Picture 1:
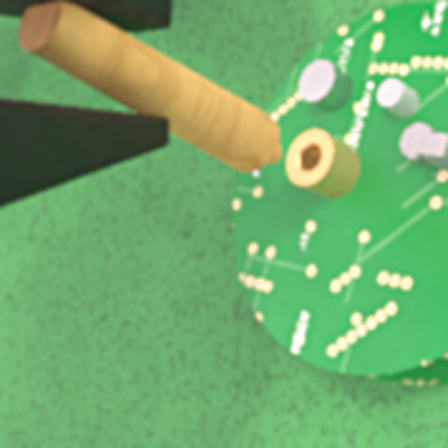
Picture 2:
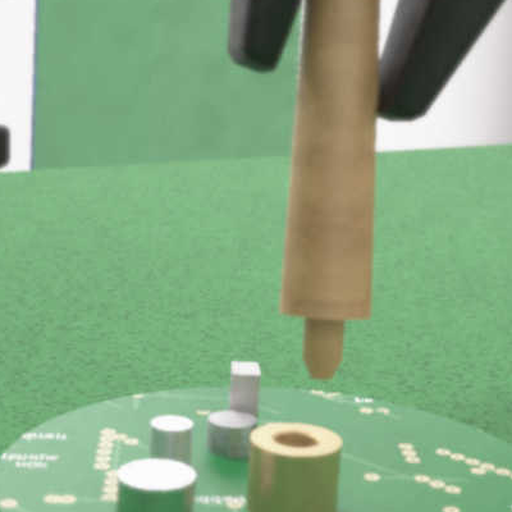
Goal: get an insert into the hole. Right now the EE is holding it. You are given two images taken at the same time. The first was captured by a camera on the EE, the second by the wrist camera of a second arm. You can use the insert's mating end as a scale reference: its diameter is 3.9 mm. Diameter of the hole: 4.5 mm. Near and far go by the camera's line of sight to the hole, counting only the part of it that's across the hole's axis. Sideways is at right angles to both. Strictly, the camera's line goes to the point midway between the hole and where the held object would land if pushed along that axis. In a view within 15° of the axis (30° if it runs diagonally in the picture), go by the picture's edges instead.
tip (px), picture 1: [276, 155]
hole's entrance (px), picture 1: [309, 157]
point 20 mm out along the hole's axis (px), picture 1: [220, 111]
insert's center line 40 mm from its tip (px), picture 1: [89, 49]
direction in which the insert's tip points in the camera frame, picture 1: [0.45, 0.27, 0.85]
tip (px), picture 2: [321, 378]
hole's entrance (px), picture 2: [296, 439]
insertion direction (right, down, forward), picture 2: [-0.07, 0.98, 0.16]
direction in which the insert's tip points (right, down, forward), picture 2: [-0.06, 1.00, 0.02]
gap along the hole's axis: 7 mm
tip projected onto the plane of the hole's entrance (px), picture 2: [316, 441]
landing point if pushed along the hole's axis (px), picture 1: [303, 169]
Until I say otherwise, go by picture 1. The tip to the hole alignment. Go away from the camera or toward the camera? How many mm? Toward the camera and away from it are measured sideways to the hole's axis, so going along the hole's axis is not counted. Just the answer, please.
0 mm
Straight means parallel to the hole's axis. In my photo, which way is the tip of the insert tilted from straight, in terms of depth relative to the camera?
Away from the camera
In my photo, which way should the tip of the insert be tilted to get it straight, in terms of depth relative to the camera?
Toward the camera
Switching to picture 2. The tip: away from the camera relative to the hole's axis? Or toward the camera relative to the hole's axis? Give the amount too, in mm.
0 mm
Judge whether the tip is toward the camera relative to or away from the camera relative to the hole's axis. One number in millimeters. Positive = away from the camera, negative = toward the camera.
0
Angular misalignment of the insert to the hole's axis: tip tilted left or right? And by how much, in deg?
right, 1°
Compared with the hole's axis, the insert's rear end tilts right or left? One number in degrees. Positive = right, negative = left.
-1
